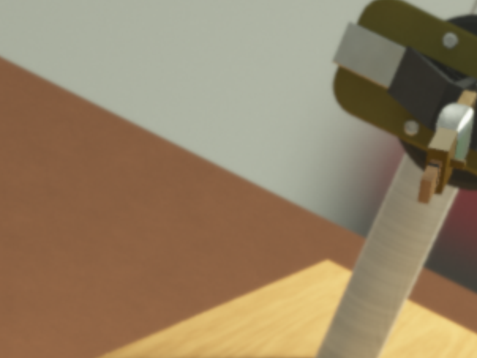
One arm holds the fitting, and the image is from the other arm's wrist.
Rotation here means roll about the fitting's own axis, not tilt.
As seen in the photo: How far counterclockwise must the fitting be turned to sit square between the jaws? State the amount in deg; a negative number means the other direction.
-14.3
